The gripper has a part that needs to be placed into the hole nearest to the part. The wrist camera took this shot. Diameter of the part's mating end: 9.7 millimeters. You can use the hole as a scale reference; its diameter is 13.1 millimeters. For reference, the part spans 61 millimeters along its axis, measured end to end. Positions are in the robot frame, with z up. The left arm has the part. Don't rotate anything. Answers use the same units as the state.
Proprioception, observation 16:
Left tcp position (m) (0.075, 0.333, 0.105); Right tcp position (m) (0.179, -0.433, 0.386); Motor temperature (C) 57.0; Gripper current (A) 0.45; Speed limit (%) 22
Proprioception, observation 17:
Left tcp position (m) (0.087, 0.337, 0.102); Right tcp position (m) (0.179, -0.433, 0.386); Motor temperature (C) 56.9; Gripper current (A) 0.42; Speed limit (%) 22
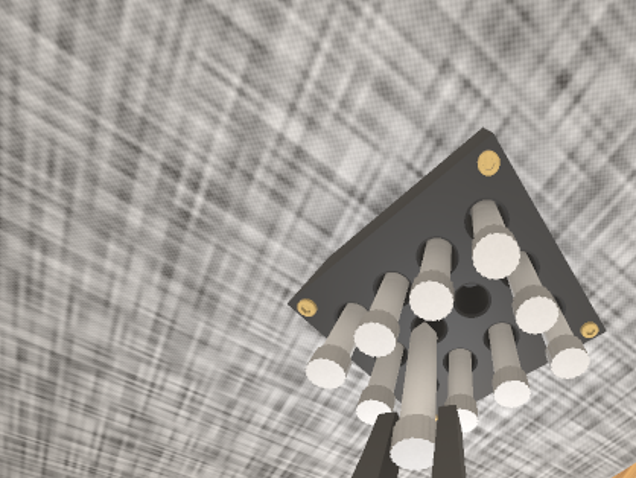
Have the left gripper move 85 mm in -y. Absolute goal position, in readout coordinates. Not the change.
(0.087, 0.252, 0.102)
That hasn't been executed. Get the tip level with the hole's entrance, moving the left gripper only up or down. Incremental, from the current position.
(0.000, 0.000, -0.003)
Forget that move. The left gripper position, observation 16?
(0.075, 0.333, 0.105)
